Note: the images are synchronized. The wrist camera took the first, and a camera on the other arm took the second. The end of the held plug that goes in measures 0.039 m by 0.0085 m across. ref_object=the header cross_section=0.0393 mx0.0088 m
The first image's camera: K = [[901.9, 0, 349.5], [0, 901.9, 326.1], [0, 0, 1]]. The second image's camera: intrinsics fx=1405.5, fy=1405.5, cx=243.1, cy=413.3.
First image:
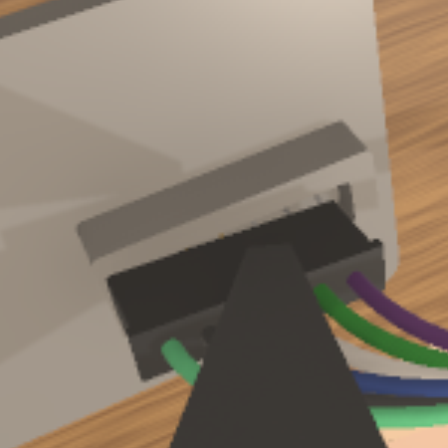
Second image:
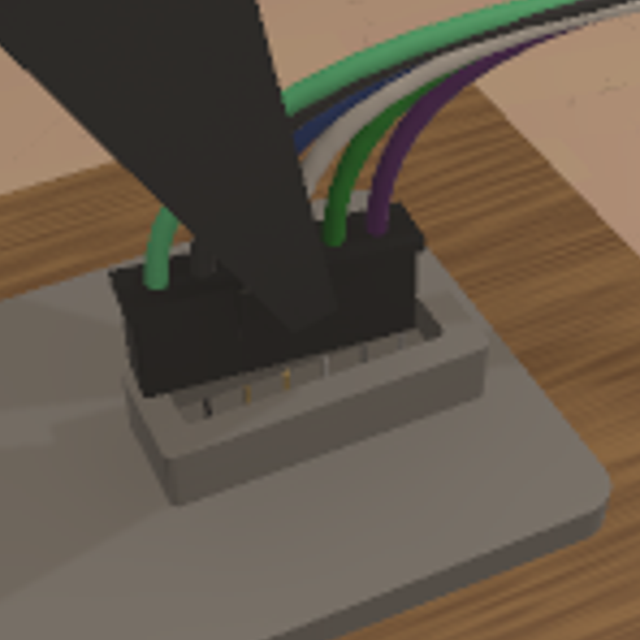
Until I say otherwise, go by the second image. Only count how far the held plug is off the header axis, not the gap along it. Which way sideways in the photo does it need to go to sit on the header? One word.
right

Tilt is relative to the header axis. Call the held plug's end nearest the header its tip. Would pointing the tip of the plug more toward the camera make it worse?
Yes

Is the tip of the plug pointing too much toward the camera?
Yes

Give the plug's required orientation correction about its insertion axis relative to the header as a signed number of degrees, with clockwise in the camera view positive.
-5°

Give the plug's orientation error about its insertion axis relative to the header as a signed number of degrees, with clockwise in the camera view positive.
5°

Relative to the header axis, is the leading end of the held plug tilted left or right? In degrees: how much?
0°
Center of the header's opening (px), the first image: [247, 245]
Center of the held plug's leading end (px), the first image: [228, 256]
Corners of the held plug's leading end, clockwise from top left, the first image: [104, 275], [334, 198], [337, 239], [117, 317]
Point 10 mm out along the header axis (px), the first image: [270, 281]
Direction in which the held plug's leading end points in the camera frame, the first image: [-0.45, -0.58, 0.67]
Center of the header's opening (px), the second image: [305, 358]
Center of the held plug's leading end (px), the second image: [272, 345]
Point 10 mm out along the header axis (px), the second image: [304, 305]
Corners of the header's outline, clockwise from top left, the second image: [162, 382], [417, 295], [447, 334], [186, 425]
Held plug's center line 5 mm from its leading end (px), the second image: [271, 317]
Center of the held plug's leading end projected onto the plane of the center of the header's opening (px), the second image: [273, 359]
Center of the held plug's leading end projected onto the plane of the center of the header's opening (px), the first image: [222, 246]
